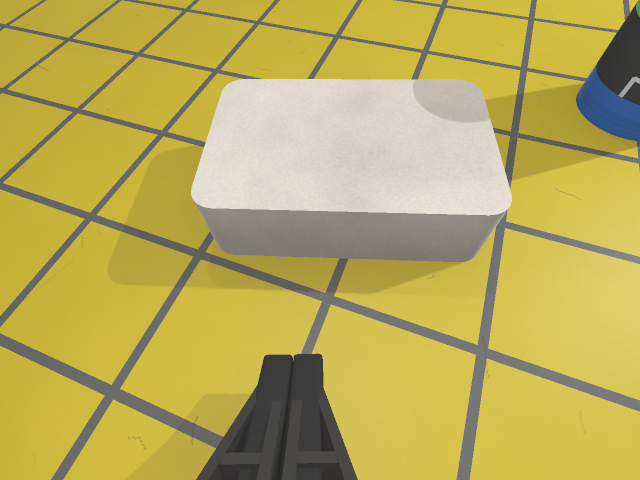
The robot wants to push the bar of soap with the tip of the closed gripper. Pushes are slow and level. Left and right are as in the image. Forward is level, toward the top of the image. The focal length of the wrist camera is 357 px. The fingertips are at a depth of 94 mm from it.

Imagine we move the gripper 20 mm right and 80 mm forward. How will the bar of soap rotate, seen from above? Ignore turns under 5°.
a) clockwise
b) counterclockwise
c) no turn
c

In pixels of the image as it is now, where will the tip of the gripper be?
(354, 149)

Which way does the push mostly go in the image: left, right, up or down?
up

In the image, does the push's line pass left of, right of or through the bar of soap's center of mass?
Through it

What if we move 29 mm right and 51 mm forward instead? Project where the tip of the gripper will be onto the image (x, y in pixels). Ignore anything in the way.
(385, 211)
